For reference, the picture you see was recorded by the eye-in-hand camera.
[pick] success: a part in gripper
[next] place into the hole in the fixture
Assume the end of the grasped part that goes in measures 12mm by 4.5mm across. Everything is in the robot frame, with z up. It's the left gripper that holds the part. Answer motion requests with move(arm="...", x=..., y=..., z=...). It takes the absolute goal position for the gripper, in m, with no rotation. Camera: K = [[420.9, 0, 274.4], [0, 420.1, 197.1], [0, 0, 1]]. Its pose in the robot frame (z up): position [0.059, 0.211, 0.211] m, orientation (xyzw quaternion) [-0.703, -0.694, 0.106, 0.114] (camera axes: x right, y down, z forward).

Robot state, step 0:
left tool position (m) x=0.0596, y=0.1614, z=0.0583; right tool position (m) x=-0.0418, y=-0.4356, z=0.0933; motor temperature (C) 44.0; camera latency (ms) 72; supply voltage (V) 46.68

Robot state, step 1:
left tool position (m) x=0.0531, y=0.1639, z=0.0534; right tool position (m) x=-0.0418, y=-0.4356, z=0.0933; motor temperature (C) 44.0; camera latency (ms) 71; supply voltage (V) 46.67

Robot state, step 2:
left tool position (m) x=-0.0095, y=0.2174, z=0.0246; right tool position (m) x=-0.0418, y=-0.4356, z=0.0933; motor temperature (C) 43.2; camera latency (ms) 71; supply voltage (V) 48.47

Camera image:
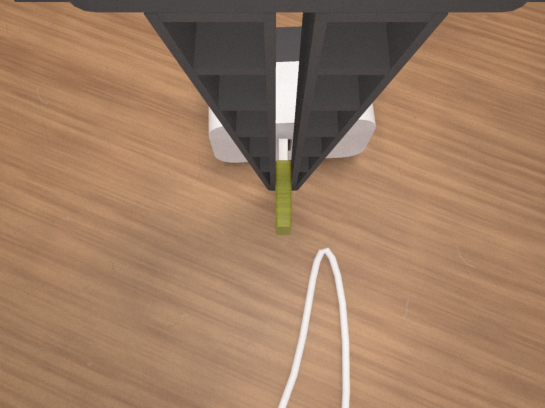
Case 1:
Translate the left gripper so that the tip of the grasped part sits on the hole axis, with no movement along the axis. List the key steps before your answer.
Now at x=-0.0095, y=0.2174, z=0.0246
Move by x=0.0000, y=0.0011, z=-0.0052
x: -0.0095 + 0.0000 = -0.0095
y: 0.2174 + 0.0011 = 0.2185
z: 0.0246 - 0.0052 = 0.0194
=> move(arm="left", x=-0.0095, y=0.2185, z=0.0194)
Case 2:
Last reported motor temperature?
43.2 C
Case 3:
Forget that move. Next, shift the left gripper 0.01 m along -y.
move(arm="left", x=-0.0095, y=0.2074, z=0.0246)
